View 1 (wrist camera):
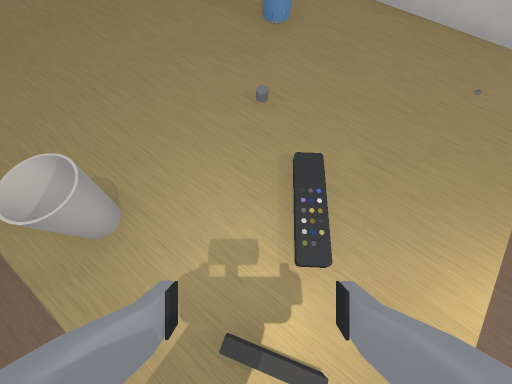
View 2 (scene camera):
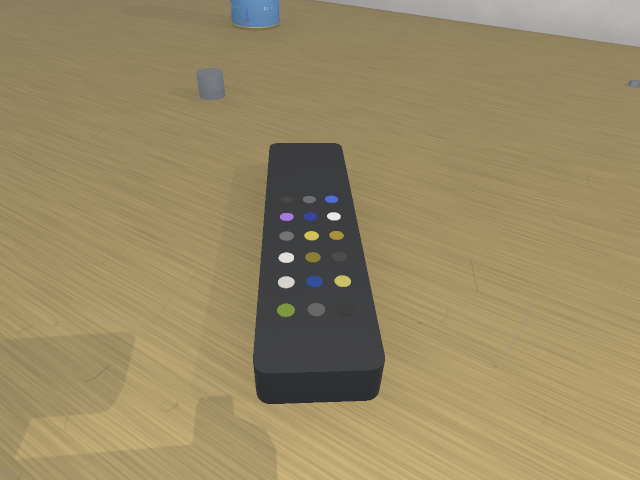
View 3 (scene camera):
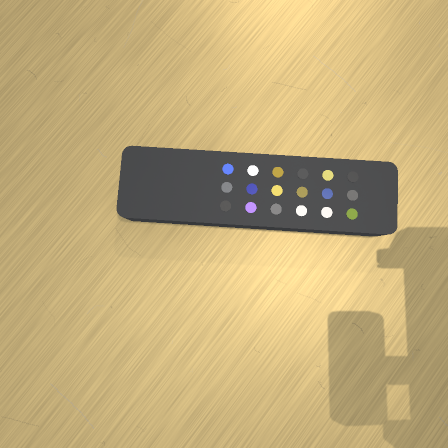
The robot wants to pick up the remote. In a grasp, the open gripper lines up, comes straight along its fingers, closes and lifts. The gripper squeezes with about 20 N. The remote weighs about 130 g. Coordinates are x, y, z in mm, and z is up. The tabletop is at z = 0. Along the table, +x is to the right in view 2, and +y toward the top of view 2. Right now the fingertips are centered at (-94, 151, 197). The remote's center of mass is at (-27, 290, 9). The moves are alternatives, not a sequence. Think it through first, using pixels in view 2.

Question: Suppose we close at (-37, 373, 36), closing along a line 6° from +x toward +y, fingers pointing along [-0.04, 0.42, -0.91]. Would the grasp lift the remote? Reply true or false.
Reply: Open fingertips: (229, 123) and (364, 120)
Their height above the table: 36 mm
Way in: clear.
Between the pads: nothing. They close 13 mm short of it.
Answer: false

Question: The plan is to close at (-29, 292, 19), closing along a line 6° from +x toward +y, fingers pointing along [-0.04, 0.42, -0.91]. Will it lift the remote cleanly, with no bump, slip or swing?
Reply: Open fingertips: (221, 221) and (389, 214)
Their height above the table: 19 mm
Way in: clear.
The fingers overlap it by 5 mm from their tips.
Width at the pads: 47 mm
Once gripped, the pads press on it about 5° from head-on.
Weight: about 130 g
Center of mass: (310, 236)
The pads can hold that.
Answer: Yes.
